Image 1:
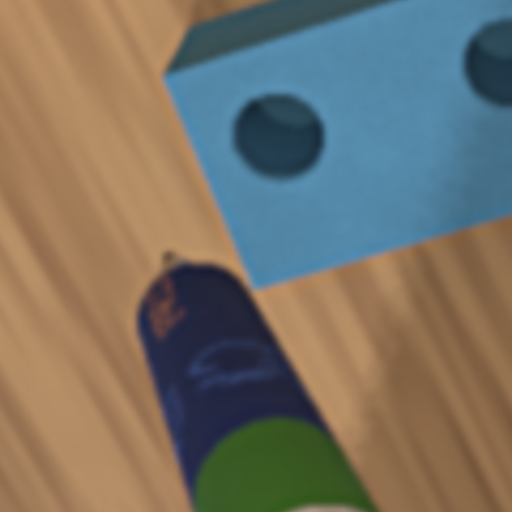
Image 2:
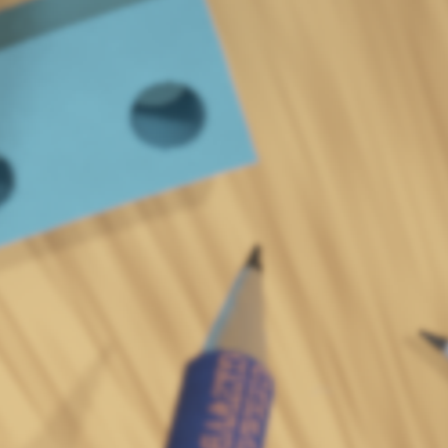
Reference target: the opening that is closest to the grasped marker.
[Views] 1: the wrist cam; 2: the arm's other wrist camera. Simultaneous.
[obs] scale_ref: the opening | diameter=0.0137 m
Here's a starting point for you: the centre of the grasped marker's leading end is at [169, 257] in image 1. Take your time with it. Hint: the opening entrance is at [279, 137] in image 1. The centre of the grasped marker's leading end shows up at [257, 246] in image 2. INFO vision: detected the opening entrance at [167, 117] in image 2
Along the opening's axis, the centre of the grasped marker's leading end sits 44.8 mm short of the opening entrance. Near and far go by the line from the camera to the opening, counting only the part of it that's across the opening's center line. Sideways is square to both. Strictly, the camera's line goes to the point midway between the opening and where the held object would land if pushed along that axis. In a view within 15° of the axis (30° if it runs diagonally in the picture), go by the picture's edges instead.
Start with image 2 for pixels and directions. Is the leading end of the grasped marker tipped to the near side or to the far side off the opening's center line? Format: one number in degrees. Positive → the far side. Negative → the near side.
-6.2
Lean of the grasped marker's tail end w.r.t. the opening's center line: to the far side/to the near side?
Far side
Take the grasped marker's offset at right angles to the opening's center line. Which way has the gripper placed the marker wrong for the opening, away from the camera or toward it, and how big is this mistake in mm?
Away from the camera, 5 mm.
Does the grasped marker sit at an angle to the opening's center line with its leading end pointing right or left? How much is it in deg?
20.1° right
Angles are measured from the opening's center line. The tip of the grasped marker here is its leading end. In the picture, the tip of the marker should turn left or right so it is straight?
left
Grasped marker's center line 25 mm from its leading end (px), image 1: [192, 310]
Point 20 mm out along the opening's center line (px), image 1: [260, 192]
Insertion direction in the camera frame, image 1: [0.07, -0.37, 0.92]
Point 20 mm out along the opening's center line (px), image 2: [183, 164]
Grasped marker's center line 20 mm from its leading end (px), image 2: [238, 337]
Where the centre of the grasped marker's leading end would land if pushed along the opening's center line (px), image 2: [212, 127]
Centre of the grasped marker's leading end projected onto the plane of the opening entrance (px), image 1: [224, 123]
